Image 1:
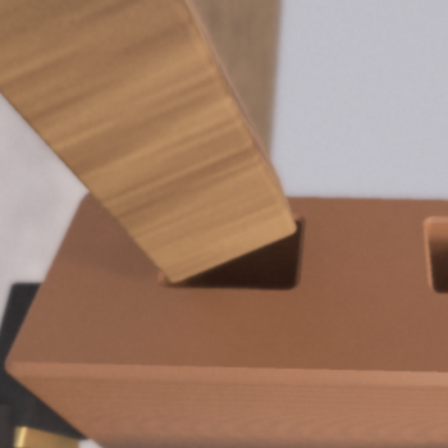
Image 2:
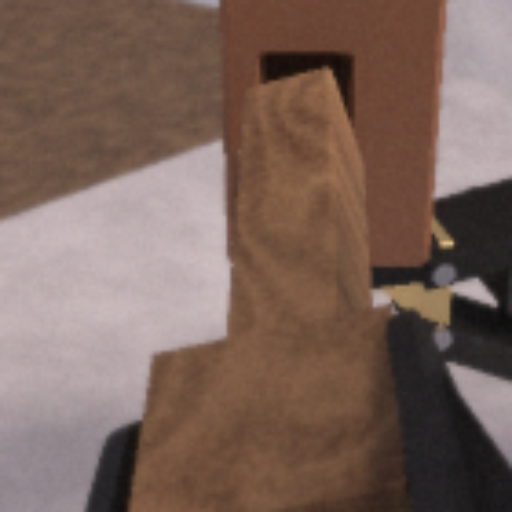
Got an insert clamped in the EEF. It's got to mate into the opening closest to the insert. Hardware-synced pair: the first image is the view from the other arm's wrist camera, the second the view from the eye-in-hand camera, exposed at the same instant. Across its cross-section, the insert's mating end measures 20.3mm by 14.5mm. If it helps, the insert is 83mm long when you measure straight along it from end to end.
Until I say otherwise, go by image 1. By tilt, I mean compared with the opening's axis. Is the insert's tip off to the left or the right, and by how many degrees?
The right, 14.5°
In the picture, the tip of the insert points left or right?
right
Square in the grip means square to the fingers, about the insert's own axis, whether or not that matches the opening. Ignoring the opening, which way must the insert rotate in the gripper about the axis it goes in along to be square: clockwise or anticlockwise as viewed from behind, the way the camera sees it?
anticlockwise
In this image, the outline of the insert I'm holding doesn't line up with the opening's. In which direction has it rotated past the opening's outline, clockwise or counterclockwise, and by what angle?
Counterclockwise, 17.8°.
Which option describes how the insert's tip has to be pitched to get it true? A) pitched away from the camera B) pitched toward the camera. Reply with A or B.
A
